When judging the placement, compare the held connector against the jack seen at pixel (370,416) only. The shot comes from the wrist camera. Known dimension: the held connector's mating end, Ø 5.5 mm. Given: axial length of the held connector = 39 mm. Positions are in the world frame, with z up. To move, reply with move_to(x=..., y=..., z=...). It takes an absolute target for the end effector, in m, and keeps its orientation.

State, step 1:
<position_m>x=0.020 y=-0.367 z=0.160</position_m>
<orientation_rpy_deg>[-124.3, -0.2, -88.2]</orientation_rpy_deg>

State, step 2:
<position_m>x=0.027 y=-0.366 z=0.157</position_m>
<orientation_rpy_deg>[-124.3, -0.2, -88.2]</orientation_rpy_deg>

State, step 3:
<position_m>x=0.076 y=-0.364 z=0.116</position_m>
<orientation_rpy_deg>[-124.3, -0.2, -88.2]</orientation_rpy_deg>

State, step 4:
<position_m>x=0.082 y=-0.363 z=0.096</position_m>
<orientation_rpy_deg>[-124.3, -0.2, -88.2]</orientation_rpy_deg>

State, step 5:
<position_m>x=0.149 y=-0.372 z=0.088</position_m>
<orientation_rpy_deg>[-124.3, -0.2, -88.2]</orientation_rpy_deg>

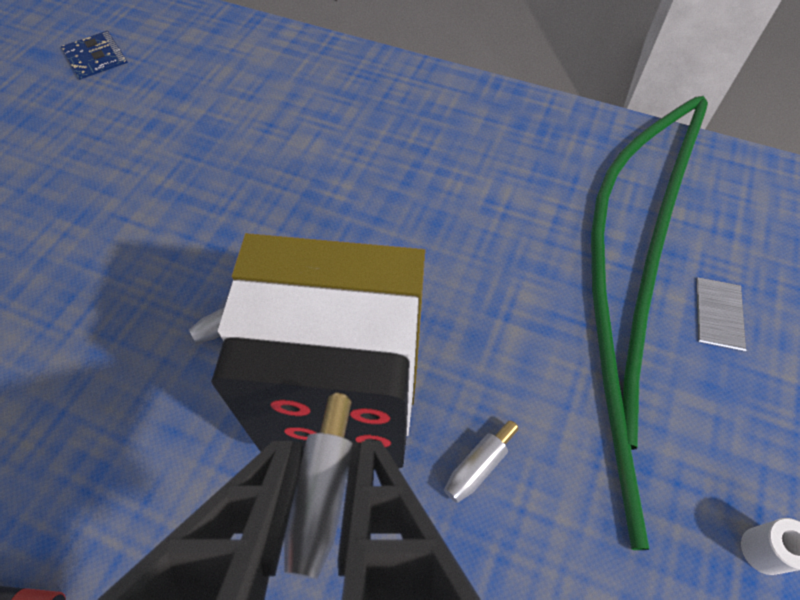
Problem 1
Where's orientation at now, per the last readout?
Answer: [-124.3, -0.2, -88.2]
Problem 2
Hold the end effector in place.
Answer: move_to(x=0.149, y=-0.372, z=0.088)
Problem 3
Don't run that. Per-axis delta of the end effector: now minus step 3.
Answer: x=0.073 y=-0.008 z=-0.028
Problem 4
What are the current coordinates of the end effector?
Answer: x=0.149 y=-0.372 z=0.088
